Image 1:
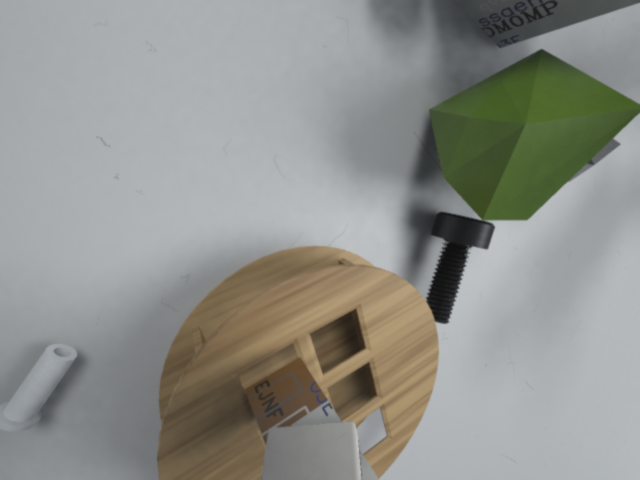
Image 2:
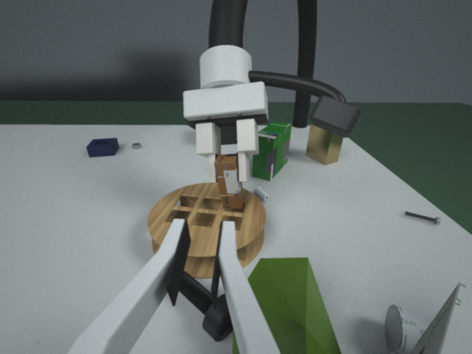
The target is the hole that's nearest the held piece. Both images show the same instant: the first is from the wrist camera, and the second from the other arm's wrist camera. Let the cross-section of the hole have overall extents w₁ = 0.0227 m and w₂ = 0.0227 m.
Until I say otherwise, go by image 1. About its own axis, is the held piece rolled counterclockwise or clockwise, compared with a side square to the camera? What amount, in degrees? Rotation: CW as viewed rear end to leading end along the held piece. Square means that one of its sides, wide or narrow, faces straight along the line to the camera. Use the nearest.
clockwise, 3°
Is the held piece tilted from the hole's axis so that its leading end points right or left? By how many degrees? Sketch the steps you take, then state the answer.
Leading end at [280, 390]
10 mm back along its center line: [291, 412]
If it were straight, that would be at [289, 409]
The difference has a component of 0.0 px right
At about 3.04 px/mm, that's 0.0 / 3.04 = 0.0 mm
Its rear end leans asin(0.0 / 10) = 0° that way
So: 0°
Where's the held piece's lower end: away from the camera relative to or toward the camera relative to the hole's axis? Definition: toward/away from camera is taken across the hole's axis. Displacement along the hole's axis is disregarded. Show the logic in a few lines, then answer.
Image 1: leading end at [280, 390], hole at [275, 381]
Image 2: leading end at [233, 203], hole at [235, 205]
Let g be the gap along the axis, d the offset away from image 1's camera, and s the offset to the right in image 1
s ≈ 0.1 mm
In image 1 it looks 3.6 mm out along the axis: 0.68 g + 0.73 d = 3.6
In image 2 it looks -1.9 mm across the axis (right is positive): -0.99 d - 0.11 s = -1.9
Solving: g = 3.2 mm, d = 1.9 mm
So: away
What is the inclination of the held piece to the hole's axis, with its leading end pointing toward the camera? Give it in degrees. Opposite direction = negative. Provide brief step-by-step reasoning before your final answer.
If it were straight, the held piece would be seen about 44° from end-on
It's seen about 53° from end-on
Its rear end leans 53 - 44 = 9° away from the camera, so its leading end points toward the camera
So: 9
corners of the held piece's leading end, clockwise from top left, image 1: [244, 388], [299, 356], [310, 391], [261, 423]
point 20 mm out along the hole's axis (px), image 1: [294, 420]
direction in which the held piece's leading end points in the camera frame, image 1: [-0.48, -0.35, 0.80]
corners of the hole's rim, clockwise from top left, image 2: [228, 199], [246, 201], [243, 212], [224, 210]
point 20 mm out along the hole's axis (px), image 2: [235, 191]
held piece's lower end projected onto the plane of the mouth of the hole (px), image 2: [233, 205]
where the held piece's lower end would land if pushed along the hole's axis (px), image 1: [277, 384]
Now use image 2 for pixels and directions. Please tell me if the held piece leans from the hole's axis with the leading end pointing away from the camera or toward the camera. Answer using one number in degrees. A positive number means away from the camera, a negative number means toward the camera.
-1
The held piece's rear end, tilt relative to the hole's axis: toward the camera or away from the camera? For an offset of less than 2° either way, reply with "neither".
neither
